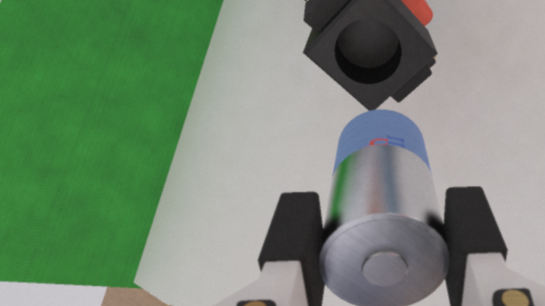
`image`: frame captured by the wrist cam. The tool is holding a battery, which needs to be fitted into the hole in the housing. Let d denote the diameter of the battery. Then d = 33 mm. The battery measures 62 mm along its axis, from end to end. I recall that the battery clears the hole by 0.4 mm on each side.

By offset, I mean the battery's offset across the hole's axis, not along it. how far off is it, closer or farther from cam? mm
farther, 12.7 mm
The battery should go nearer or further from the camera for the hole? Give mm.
Nearer, 12.7 mm.
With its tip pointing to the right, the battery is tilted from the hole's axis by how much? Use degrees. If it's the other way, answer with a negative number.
1
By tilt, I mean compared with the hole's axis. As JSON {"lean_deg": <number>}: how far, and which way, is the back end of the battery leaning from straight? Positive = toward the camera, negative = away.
{"lean_deg": 4}
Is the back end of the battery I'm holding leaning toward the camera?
Yes.
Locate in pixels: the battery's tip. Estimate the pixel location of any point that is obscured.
[381, 149]
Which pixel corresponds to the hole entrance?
[368, 53]
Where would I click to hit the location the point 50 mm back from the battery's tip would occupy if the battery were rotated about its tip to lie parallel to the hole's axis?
[386, 247]
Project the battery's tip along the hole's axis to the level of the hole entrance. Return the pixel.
[377, 76]
